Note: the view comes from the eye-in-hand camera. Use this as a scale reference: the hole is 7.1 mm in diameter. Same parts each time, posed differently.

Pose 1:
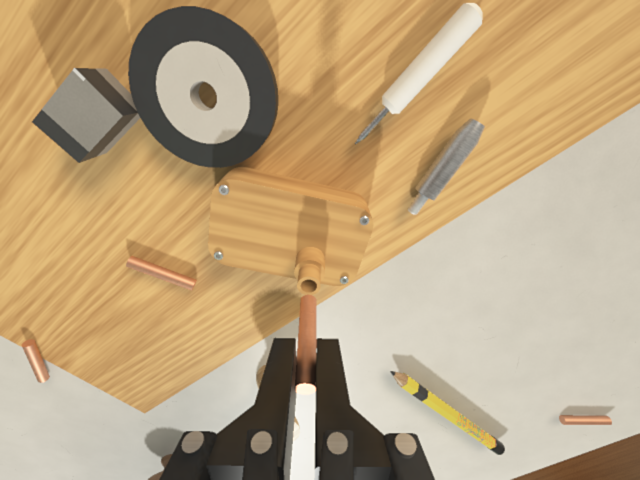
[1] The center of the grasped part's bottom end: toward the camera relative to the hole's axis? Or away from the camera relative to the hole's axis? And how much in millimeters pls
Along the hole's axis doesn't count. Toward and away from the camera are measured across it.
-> 2.4 mm away

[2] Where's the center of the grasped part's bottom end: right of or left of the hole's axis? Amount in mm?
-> 0.2 mm right

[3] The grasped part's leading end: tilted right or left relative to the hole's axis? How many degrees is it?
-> 1° left

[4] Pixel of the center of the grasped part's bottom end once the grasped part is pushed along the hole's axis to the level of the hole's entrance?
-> (309, 290)

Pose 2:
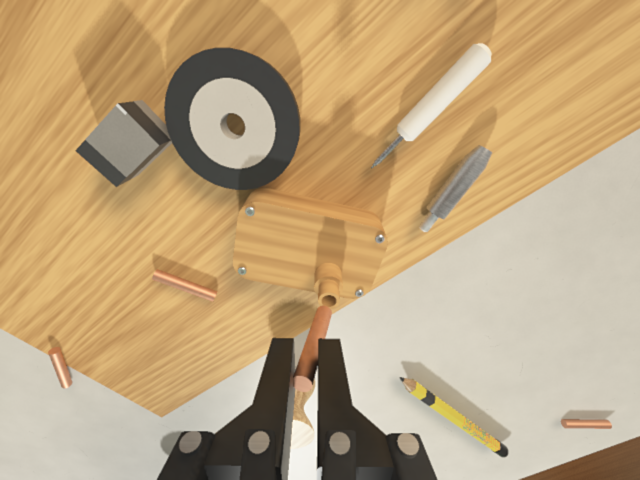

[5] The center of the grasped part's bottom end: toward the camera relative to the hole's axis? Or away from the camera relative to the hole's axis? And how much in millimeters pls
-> 3.4 mm toward

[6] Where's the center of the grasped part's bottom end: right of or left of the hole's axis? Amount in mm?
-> 2.3 mm left

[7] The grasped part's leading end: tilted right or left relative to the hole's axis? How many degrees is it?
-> 11° right

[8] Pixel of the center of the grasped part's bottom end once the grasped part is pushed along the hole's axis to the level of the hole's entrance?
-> (324, 295)

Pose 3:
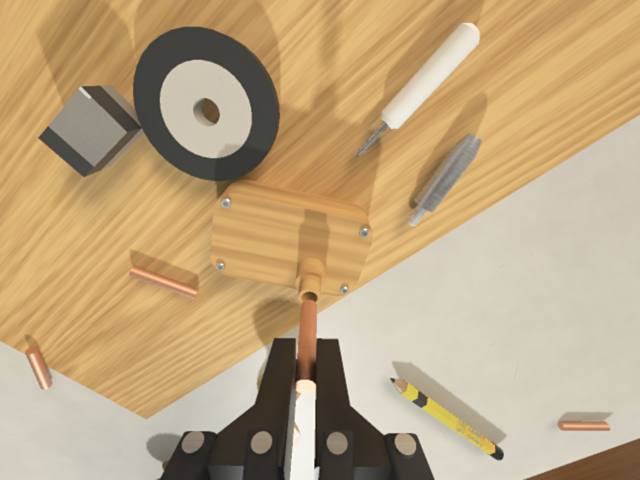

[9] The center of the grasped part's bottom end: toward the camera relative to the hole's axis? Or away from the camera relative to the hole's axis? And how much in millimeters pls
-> 0.0 mm

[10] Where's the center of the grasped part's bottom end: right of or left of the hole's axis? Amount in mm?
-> 0.0 mm

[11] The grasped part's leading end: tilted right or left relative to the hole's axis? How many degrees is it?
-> 0°

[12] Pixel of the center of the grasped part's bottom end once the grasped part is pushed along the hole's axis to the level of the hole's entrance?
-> (309, 298)

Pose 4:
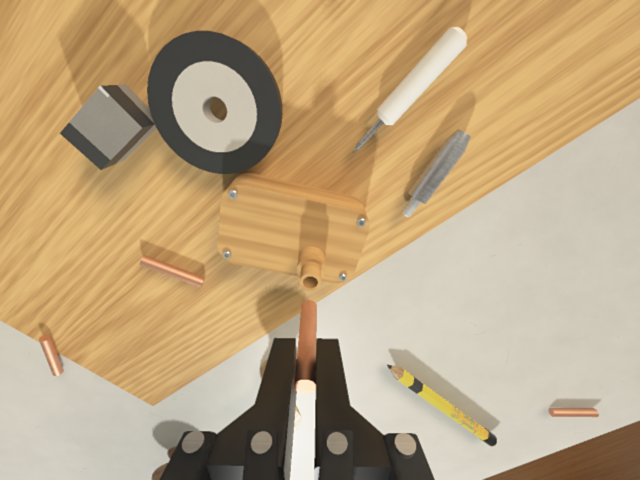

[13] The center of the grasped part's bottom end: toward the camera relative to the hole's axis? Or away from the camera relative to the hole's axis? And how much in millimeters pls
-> 0.0 mm

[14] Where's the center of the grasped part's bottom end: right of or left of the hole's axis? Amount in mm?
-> 0.0 mm

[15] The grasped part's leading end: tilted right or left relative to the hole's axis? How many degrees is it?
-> 0°

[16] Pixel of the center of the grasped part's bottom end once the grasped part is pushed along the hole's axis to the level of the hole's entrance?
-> (310, 282)

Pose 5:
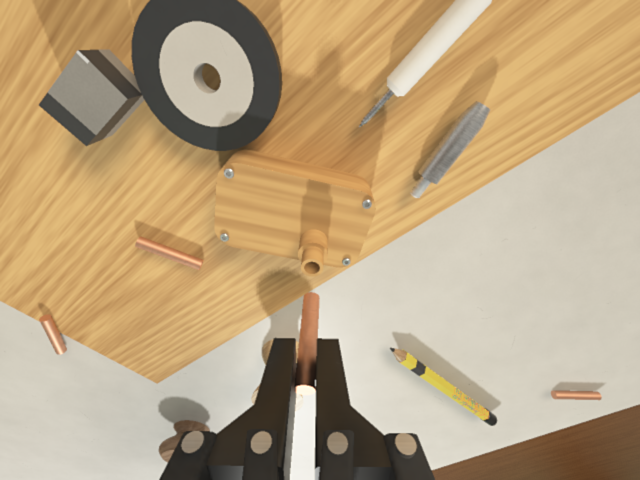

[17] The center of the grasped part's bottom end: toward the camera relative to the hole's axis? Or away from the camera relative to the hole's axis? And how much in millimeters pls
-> 3.7 mm away

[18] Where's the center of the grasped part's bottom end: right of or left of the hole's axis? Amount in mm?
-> 0.6 mm right

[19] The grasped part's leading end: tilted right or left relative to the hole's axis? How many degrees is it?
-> 1° right

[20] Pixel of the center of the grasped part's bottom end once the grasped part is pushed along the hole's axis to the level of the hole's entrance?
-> (312, 274)

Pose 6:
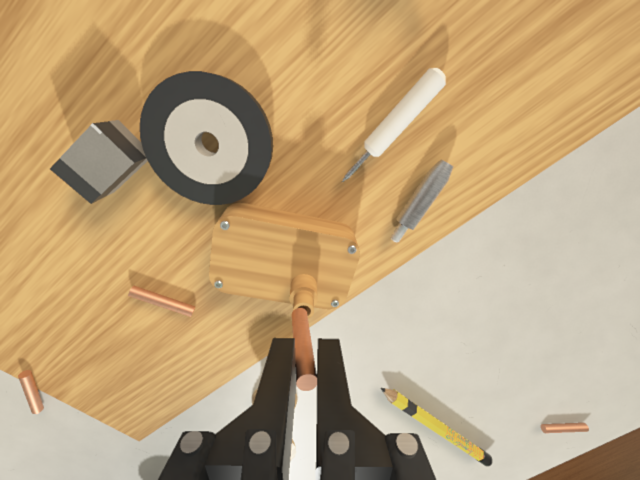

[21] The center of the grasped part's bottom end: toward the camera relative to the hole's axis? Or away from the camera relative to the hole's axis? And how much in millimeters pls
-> 7.5 mm toward

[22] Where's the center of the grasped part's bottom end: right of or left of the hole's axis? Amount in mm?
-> 1.8 mm left

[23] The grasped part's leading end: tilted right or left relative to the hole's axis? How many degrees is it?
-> 5° left

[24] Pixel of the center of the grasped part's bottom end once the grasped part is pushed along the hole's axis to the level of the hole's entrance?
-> (299, 298)

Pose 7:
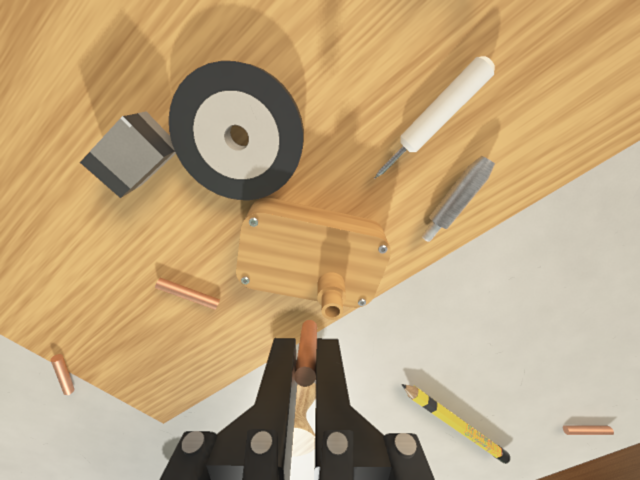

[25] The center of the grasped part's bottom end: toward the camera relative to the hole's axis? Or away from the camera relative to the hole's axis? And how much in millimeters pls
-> 0.3 mm toward

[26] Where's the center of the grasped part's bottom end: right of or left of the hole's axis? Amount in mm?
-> 10.2 mm left

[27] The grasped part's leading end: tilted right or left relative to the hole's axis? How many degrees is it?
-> 0°

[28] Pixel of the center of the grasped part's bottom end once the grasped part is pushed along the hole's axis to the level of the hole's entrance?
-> (310, 311)

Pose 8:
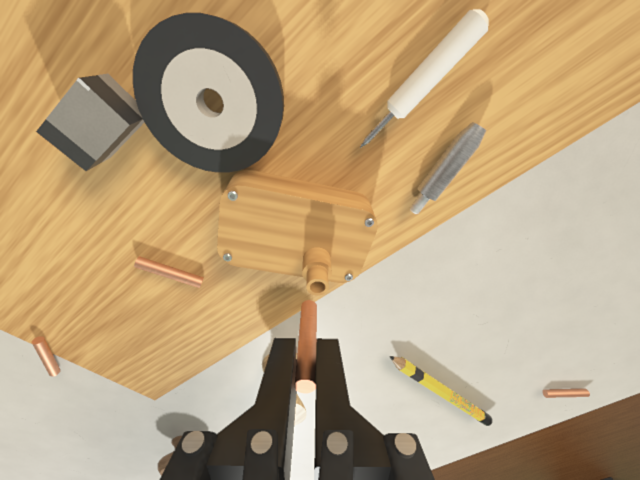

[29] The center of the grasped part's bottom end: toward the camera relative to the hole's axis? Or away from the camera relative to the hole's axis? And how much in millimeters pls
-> 0.7 mm away

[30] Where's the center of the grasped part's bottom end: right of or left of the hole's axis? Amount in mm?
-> 3.8 mm left

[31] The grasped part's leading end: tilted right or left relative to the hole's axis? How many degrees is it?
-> 2° right

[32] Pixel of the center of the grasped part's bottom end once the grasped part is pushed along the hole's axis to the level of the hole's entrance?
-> (309, 288)
